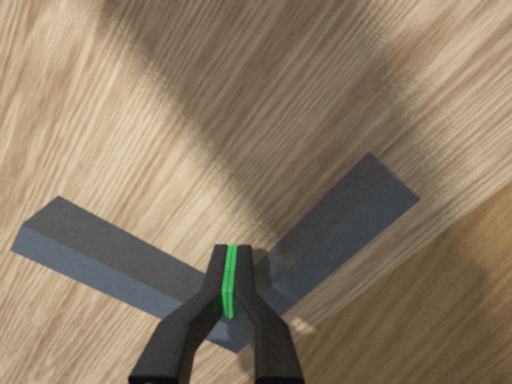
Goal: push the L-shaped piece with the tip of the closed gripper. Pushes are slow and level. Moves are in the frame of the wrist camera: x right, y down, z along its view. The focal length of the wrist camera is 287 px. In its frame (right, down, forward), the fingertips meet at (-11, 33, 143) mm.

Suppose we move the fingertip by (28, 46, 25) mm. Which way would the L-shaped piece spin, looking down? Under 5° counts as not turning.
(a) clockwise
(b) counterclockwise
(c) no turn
a
